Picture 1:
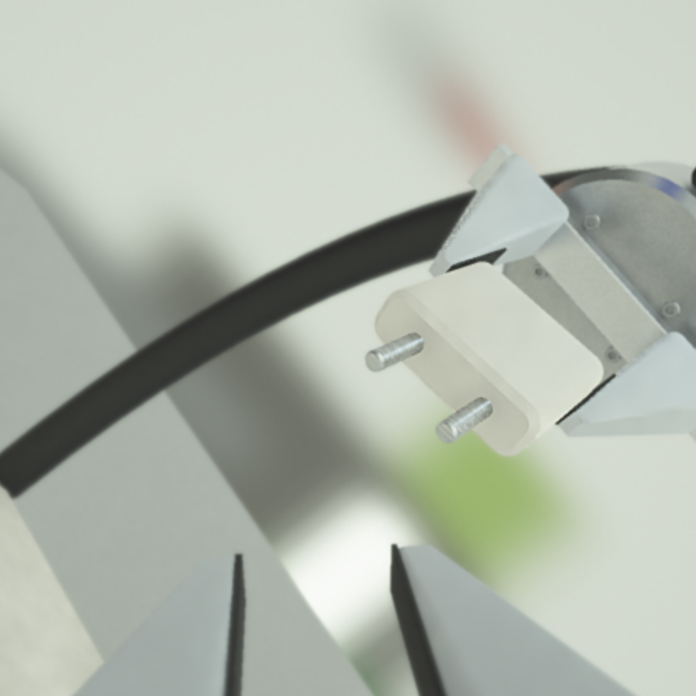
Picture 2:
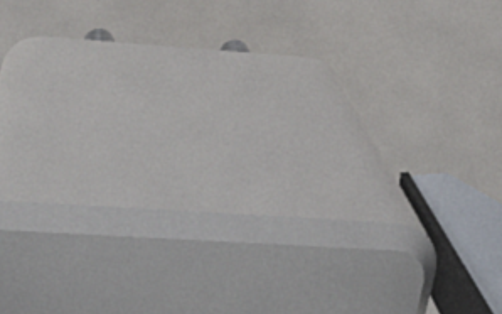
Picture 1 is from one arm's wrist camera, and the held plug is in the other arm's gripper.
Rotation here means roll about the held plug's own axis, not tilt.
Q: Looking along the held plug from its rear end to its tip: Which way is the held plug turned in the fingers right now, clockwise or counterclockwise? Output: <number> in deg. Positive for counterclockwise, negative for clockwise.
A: -8

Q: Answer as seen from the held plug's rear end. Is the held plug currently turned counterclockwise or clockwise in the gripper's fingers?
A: clockwise
